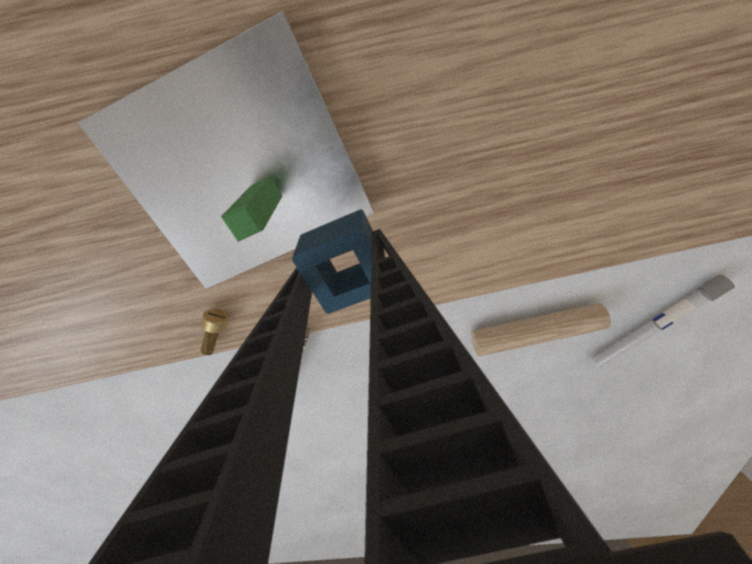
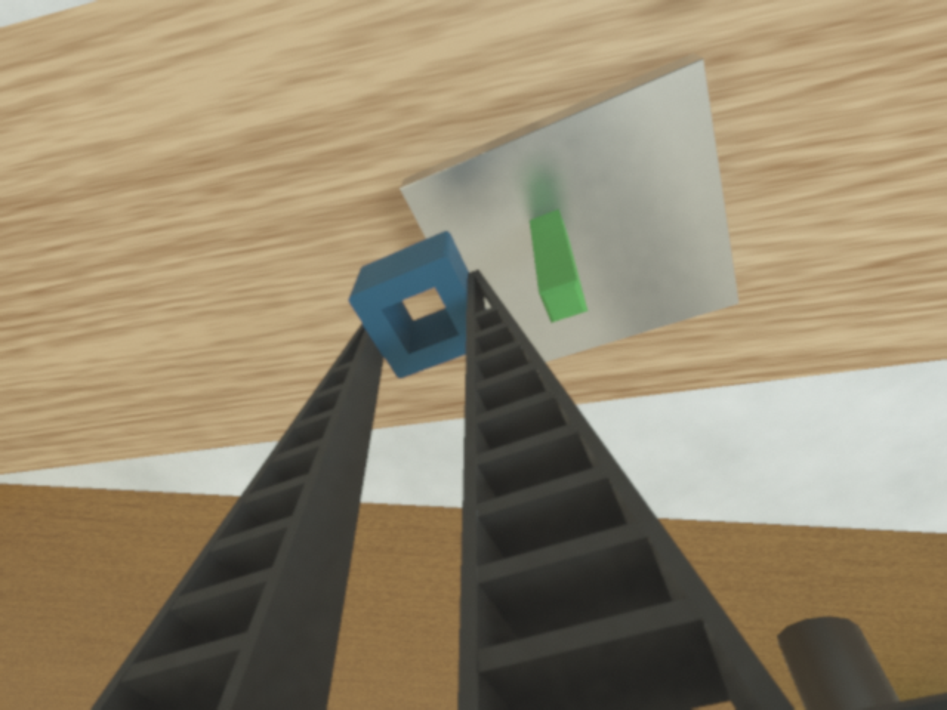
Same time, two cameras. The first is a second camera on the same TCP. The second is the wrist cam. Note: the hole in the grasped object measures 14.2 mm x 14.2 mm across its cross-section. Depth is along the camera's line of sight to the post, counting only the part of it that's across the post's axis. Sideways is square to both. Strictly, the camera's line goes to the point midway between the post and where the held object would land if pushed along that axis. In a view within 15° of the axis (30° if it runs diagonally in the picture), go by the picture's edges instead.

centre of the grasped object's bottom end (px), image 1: (345, 250)
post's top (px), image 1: (241, 224)
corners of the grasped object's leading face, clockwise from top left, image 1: (298, 234), (362, 207), (390, 265), (330, 288)
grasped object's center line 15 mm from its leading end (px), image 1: (343, 270)
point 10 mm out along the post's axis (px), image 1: (234, 233)
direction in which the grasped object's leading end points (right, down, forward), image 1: [-0.02, -0.54, 0.84]
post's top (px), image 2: (564, 304)
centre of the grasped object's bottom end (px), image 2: (425, 289)
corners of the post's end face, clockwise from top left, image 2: (544, 297), (574, 286), (583, 311), (553, 321)
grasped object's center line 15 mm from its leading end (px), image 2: (421, 317)
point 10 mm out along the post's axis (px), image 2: (567, 324)
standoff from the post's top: 8 mm
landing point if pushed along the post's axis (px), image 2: (428, 275)
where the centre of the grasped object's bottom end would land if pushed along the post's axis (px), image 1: (345, 243)

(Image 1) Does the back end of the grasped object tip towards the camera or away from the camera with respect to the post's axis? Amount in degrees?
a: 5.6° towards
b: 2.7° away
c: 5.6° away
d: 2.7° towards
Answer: c

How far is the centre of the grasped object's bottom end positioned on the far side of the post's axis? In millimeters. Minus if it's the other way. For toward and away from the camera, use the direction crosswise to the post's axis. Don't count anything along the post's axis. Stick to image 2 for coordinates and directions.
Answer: -10

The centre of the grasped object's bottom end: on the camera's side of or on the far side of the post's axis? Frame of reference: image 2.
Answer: camera's side

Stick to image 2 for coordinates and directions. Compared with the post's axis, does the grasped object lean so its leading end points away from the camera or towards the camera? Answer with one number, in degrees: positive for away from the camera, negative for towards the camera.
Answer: +4.6

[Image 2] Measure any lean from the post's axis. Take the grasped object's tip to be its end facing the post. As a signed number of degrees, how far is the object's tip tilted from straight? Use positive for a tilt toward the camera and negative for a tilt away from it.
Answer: -4.6°
